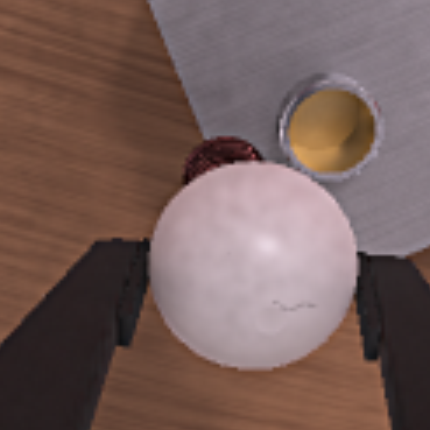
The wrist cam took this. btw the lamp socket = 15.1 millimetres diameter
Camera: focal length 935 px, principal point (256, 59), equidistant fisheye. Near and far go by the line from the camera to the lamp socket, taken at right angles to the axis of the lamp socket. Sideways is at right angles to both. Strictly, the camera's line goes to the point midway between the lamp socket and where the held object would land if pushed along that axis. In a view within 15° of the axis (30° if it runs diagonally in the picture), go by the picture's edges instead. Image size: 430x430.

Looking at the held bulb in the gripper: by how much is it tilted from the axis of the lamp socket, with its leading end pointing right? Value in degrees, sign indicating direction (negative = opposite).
-1
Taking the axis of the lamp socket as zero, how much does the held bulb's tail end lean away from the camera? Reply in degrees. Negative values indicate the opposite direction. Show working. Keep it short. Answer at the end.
Leading end at (224, 173)
30 mm back along its center line: (252, 262)
If it were straight, that would be at (237, 244)
The difference has a component of 23.1 px farther from the camera
At about 6.92 px/mm, that's 23.1 / 6.92 = 3.3 mm
Its tail end leans asin(3.3 / 30) = 6° that way, so its leading end points closer to the camera
=> 6
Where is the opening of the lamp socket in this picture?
(332, 131)
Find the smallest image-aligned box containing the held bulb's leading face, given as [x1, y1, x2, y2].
[183, 135, 264, 210]
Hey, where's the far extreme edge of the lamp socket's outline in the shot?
(347, 170)
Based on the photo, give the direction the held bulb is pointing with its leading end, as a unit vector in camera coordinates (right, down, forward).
[-0.16, -0.28, 0.95]
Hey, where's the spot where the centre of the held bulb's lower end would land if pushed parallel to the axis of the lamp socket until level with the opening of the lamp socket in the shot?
(221, 159)
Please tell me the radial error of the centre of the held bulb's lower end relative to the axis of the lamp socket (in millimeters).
19.6 mm
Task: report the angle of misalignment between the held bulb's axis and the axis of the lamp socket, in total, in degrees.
7°
